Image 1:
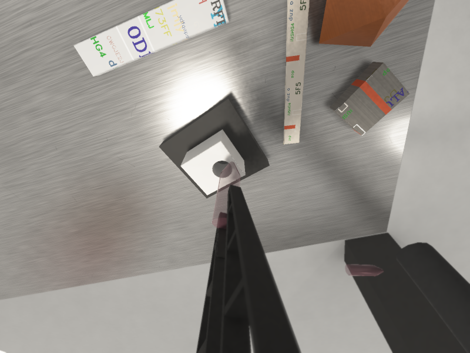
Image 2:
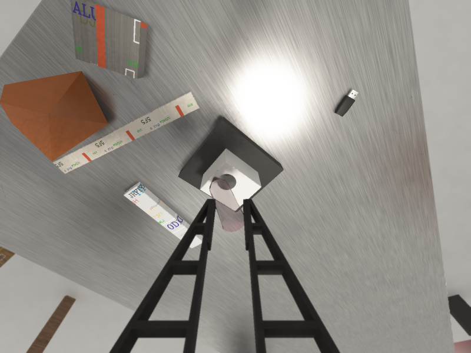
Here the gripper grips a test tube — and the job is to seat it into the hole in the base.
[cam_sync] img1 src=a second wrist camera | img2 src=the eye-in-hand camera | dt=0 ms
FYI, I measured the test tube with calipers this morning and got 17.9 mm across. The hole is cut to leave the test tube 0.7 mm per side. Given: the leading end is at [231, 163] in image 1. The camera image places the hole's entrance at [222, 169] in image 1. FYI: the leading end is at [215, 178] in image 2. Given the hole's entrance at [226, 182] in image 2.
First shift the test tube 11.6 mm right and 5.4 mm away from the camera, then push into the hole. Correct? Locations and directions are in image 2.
No. Tilt the test tube's rear end 16° left, pivoting on its leading end. Then make that move, and guide it straight in.
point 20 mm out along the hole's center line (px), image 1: [221, 181]
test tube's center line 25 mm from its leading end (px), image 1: [229, 184]
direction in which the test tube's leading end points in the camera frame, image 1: [0.08, -0.75, 0.65]
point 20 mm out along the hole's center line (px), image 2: [226, 194]
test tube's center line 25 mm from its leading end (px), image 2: [221, 193]
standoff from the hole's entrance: 3.0 mm
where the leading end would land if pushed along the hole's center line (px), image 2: [215, 176]
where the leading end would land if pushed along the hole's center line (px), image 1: [231, 161]
